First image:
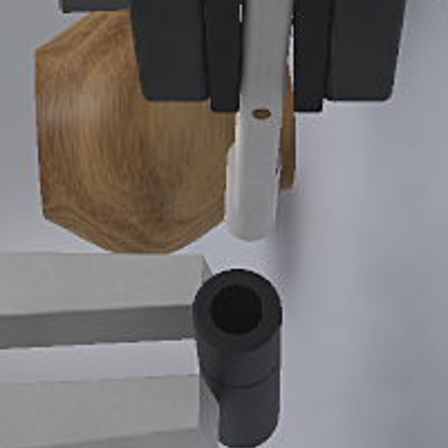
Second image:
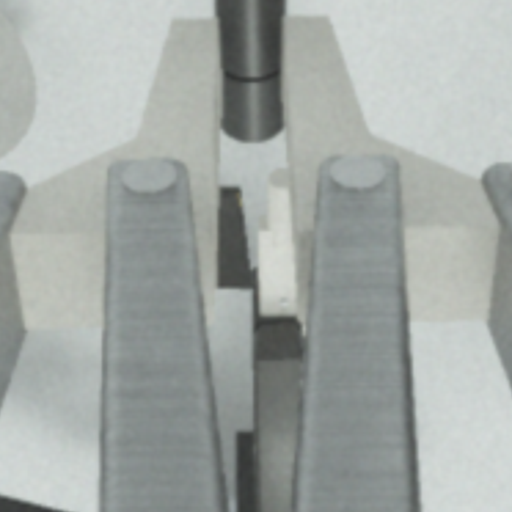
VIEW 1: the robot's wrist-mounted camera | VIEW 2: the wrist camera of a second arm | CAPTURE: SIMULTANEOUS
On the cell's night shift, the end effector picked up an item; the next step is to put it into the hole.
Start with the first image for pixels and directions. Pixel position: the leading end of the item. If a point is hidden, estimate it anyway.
(249, 221)
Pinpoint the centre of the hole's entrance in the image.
(237, 309)
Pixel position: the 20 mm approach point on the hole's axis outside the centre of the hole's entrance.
(232, 221)
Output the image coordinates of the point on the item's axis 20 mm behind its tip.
(258, 112)
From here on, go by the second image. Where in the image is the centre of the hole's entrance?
(252, 122)
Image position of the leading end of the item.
(283, 178)
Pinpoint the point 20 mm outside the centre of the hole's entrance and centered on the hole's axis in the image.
(254, 230)
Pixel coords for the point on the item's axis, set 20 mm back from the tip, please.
(282, 271)
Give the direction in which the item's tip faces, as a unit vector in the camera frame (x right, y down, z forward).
[-0.02, -0.76, -0.65]
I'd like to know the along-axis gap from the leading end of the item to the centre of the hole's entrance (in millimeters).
11
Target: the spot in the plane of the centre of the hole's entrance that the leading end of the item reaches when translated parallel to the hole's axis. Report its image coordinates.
(283, 115)
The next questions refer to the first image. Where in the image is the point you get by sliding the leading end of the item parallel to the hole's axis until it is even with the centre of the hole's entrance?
(250, 269)
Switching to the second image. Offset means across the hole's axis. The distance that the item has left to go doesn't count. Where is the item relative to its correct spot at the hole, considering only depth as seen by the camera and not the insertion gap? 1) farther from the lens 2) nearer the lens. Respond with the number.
1
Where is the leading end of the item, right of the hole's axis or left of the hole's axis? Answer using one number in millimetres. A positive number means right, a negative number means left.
4
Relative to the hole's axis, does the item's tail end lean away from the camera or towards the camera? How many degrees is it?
2.5° away
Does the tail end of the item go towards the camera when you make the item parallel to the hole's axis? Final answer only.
Yes
